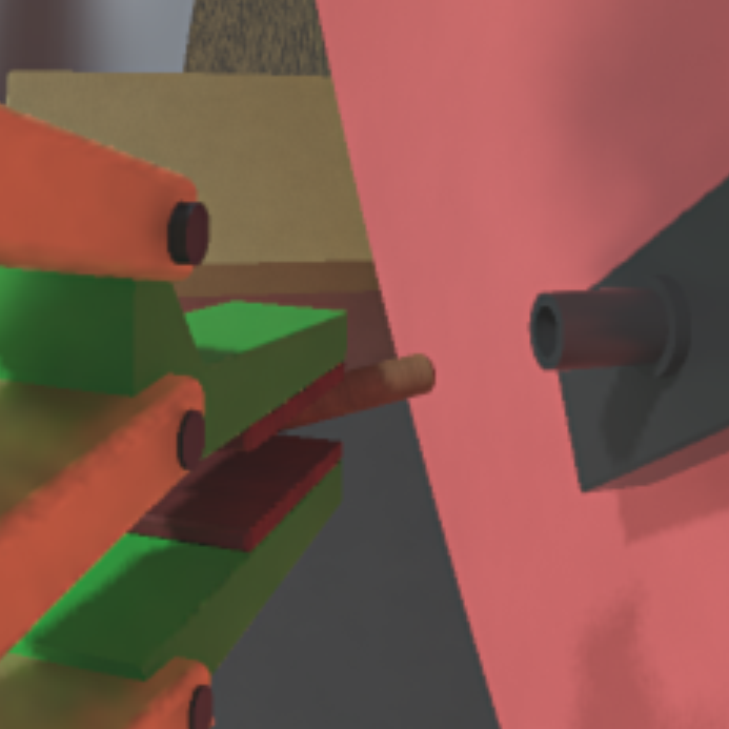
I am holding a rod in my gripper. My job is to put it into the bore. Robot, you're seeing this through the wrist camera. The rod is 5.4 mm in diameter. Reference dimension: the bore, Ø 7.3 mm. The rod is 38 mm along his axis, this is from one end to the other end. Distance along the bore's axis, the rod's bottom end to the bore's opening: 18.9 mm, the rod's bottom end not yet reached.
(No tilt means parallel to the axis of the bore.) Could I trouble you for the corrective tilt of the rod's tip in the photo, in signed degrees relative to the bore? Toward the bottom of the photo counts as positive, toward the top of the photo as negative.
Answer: +9.7°
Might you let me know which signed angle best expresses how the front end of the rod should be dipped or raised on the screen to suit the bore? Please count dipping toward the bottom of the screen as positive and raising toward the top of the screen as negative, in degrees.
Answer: +9.7°
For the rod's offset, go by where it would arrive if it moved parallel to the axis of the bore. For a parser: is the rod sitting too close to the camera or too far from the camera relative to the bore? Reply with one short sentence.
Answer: It is too close to the camera.
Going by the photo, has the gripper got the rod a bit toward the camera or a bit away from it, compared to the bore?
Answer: A bit toward the camera, 4.0 mm.
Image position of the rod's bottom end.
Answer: [429, 371]
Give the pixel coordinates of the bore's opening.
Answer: [545, 331]
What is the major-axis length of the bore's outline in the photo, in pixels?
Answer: 52
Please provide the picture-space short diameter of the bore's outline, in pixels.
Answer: 22
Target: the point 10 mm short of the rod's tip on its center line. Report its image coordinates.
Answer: [359, 389]
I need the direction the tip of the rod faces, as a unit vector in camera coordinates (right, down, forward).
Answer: [0.80, -0.19, 0.56]
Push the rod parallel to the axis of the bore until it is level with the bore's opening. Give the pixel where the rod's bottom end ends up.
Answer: [560, 363]
